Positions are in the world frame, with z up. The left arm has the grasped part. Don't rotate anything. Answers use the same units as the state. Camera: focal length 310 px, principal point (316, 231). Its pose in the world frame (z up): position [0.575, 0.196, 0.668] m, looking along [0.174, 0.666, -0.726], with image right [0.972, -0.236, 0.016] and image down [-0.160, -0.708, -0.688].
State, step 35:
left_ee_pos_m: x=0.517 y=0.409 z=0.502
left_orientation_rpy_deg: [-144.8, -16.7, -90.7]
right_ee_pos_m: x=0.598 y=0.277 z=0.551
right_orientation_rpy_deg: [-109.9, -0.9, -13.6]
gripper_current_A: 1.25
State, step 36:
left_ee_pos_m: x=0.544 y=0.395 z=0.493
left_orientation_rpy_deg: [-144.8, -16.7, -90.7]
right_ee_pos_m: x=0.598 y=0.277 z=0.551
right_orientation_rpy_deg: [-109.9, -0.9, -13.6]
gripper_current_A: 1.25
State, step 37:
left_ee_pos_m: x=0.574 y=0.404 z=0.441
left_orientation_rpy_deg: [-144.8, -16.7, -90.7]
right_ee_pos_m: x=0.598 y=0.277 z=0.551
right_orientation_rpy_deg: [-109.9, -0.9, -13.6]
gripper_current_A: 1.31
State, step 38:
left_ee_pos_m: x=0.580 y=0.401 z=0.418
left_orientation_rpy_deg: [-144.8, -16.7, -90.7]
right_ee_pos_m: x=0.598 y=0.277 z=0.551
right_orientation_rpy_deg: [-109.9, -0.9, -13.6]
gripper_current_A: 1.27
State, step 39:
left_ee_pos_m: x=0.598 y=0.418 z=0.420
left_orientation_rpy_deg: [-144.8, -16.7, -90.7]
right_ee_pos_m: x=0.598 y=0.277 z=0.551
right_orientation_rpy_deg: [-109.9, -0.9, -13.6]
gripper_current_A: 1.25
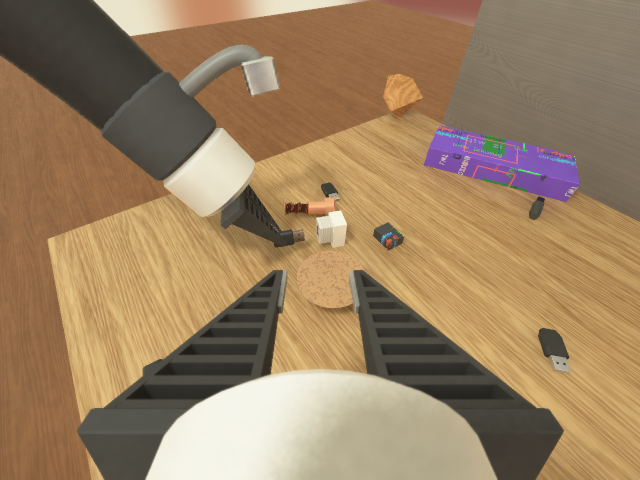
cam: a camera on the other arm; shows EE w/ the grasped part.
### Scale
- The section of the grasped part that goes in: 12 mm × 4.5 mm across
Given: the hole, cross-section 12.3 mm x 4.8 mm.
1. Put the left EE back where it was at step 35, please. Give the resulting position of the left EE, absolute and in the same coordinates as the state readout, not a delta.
x=0.517 y=0.409 z=0.502
